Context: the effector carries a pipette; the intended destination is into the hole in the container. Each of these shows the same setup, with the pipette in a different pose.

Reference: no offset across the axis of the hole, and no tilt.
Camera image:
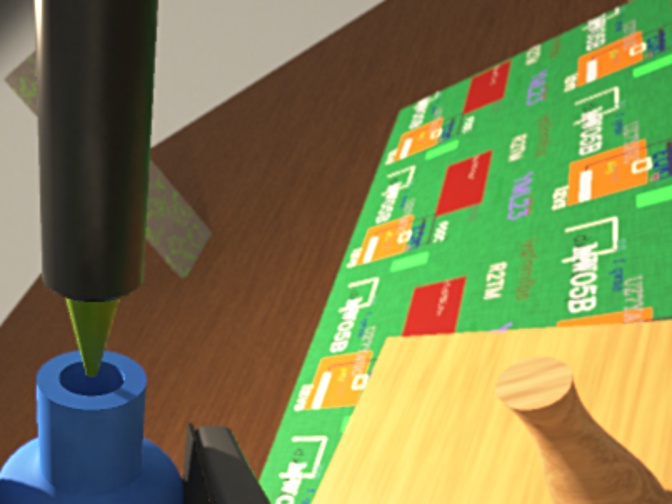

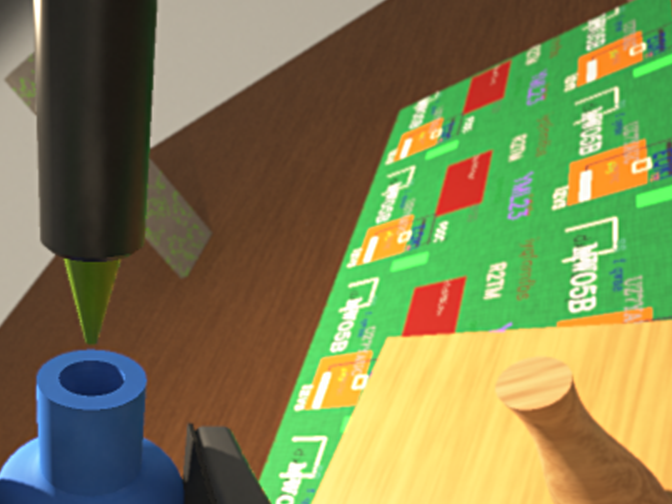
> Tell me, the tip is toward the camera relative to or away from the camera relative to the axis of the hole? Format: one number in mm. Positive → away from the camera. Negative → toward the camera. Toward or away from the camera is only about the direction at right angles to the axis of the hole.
0

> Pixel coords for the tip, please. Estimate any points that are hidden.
(91, 341)

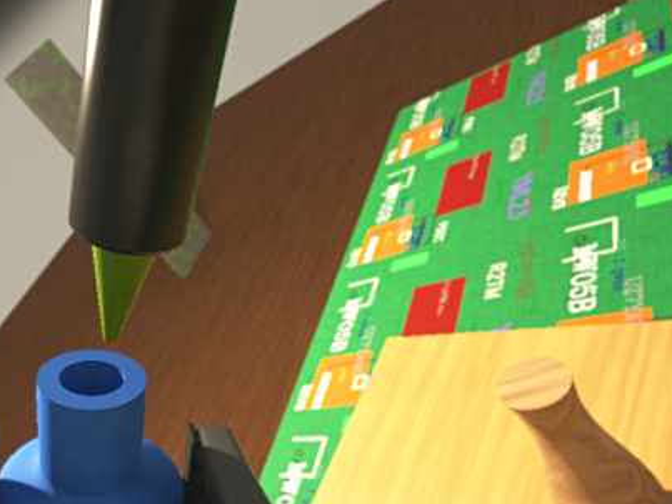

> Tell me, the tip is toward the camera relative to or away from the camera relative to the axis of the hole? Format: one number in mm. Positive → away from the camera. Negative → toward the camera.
-9

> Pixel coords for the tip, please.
(110, 339)

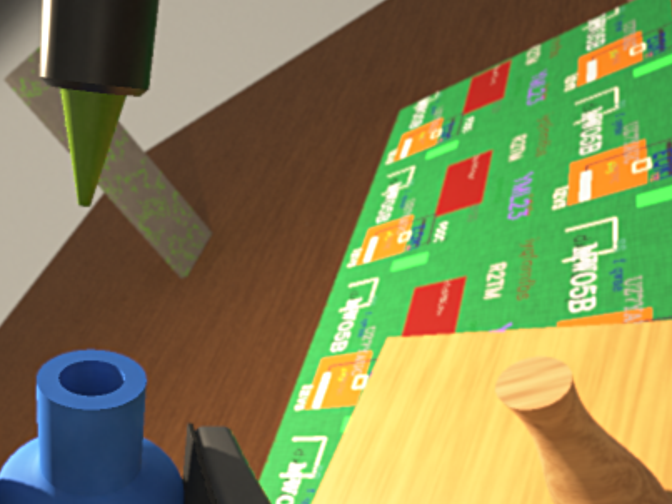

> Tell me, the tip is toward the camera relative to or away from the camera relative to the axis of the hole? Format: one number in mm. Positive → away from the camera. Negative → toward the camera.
4

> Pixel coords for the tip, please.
(84, 205)

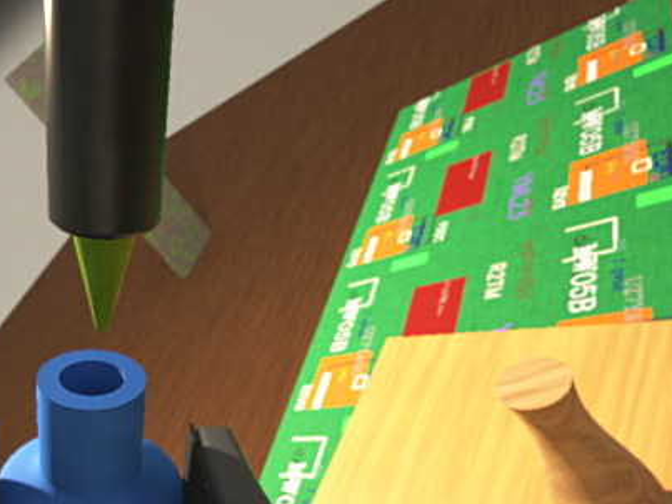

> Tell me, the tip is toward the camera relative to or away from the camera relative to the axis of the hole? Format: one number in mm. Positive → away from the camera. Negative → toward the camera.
-4

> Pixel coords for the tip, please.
(102, 328)

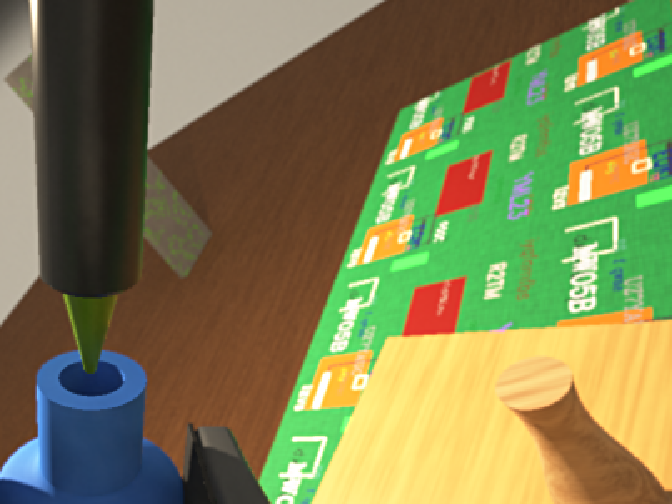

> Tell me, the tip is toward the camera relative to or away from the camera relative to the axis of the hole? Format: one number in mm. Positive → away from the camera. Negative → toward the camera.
0

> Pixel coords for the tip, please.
(90, 370)

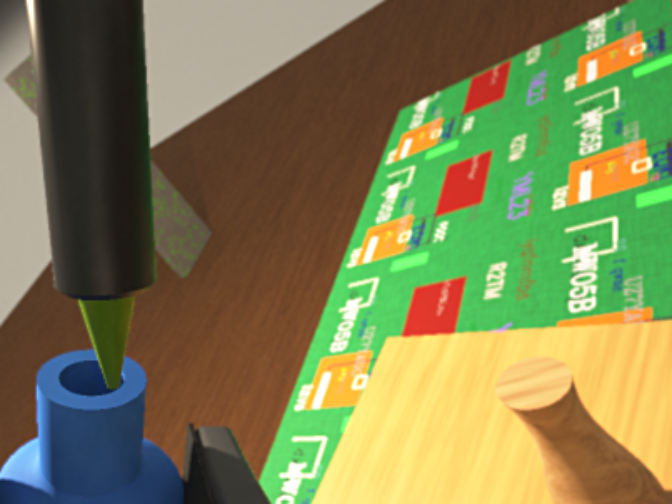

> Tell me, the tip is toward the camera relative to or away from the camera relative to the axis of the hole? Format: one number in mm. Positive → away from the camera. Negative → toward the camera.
-4

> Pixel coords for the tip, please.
(113, 387)

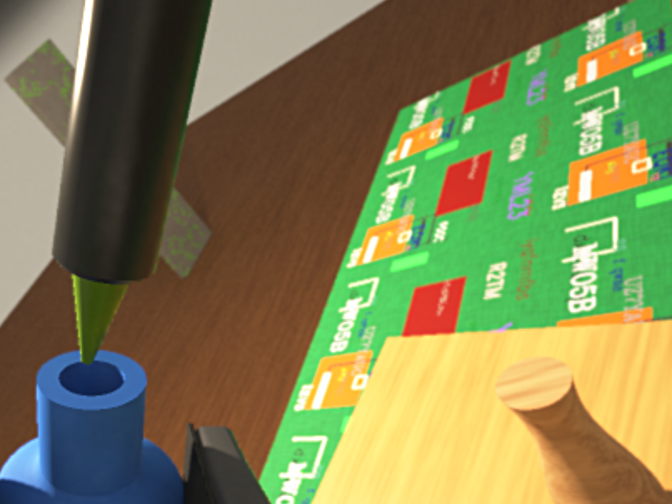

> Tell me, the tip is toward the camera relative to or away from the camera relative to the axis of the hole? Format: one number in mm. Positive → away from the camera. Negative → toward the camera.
-3

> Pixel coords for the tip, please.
(87, 361)
